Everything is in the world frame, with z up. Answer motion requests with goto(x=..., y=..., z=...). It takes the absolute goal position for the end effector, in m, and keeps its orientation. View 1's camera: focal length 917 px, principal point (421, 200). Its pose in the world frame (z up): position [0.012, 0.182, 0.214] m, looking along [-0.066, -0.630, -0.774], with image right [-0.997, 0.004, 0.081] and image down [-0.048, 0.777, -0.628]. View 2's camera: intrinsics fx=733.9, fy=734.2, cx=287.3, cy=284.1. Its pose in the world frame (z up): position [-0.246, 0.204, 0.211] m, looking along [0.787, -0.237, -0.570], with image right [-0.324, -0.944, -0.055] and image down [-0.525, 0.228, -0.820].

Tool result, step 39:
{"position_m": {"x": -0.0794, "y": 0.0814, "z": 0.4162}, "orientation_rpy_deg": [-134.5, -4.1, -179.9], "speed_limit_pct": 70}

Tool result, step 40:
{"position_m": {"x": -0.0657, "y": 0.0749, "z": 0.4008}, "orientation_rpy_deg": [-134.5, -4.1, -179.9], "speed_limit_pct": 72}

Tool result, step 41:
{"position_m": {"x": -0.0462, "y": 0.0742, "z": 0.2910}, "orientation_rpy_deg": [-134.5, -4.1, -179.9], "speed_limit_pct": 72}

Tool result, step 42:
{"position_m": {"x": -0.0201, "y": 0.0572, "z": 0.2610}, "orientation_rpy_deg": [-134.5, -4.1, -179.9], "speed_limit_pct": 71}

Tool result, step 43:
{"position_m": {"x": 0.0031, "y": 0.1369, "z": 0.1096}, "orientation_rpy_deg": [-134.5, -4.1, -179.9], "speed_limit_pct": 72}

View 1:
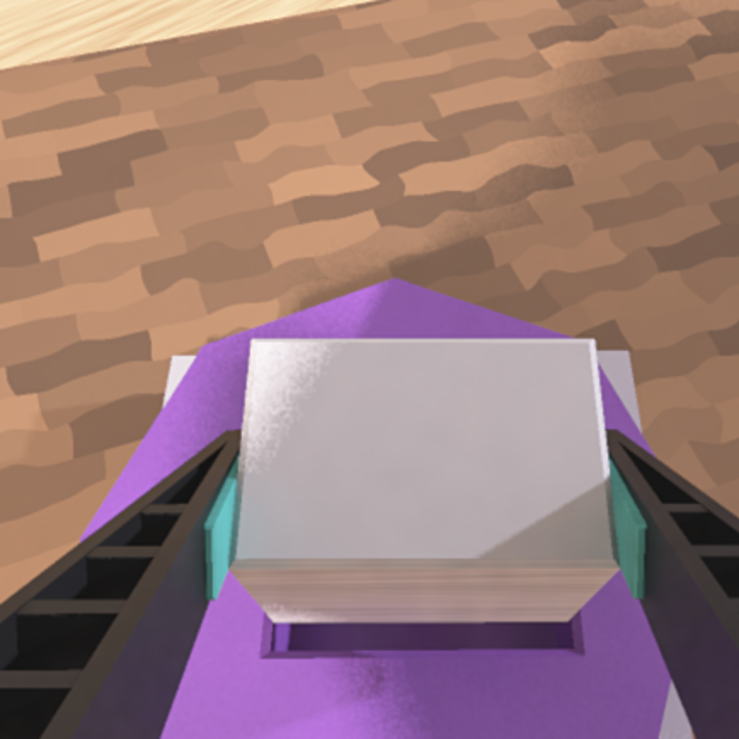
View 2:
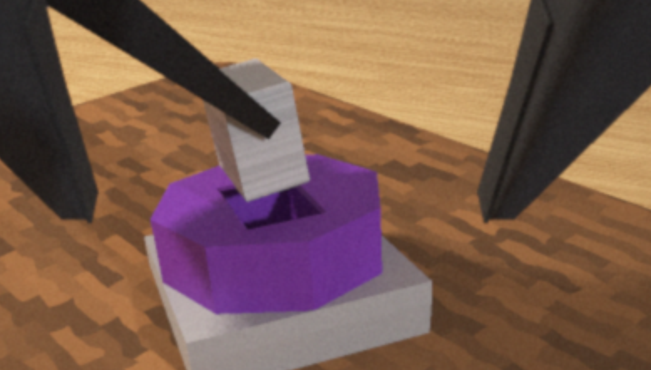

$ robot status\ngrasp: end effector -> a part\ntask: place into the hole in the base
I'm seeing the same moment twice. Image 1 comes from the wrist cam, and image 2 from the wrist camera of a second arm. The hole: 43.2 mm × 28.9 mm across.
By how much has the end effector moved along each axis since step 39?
{"x": 0.0825, "y": 0.0555, "z": -0.3066}
